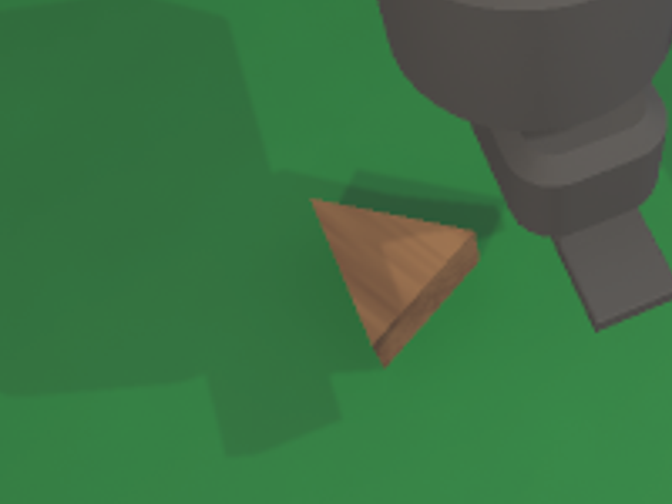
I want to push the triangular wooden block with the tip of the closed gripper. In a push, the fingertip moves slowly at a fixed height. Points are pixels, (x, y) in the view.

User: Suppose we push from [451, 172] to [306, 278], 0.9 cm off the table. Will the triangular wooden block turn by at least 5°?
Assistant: Yes
